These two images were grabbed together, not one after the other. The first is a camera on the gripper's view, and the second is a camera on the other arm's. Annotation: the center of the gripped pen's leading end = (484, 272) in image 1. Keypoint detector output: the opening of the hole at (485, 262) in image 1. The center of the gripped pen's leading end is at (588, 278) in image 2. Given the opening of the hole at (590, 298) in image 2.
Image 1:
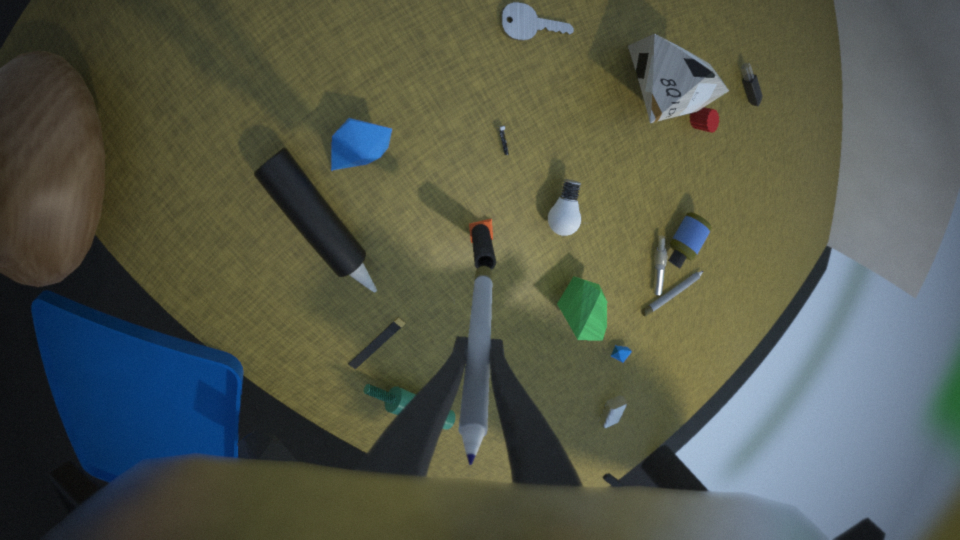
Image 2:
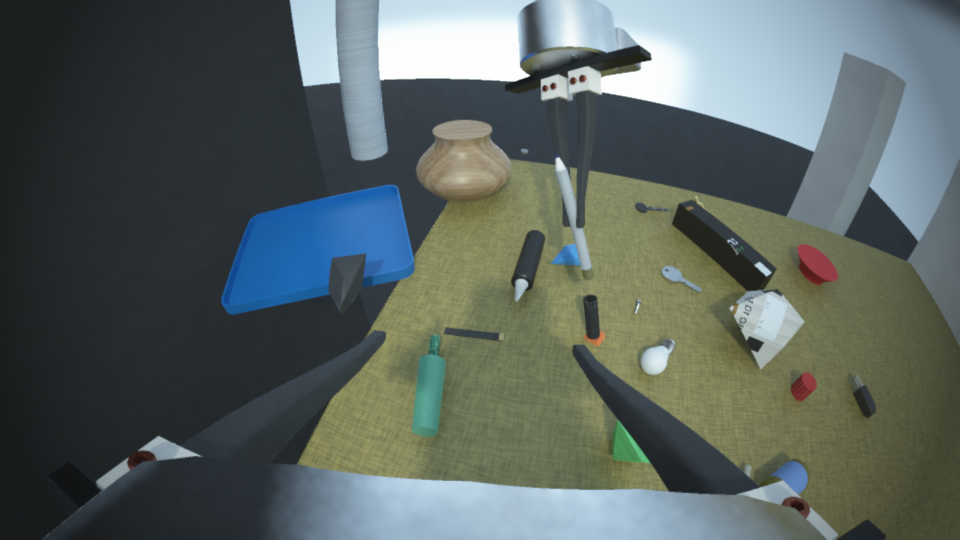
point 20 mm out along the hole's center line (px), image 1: (488, 283)
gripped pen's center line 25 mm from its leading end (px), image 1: (481, 304)
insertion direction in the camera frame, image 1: [-0.06, -0.50, 0.87]
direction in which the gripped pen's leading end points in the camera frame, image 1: [0.05, -0.51, 0.86]
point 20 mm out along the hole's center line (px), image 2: (587, 277)
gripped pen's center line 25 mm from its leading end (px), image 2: (582, 249)
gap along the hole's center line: 16 mm
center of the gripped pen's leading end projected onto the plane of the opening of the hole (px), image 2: (590, 295)
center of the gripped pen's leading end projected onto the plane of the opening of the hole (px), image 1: (481, 256)
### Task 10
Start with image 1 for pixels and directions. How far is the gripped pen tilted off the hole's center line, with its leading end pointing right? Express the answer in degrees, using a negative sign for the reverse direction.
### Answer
6.3
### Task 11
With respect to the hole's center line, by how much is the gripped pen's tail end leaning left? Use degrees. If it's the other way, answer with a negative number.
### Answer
6.3
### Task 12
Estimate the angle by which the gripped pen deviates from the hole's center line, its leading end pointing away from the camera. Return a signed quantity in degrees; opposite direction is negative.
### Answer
-0.3
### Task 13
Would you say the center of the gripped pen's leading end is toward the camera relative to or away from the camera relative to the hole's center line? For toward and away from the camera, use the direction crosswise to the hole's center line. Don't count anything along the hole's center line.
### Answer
toward
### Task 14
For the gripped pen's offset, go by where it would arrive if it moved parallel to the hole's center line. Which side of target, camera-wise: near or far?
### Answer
Near.
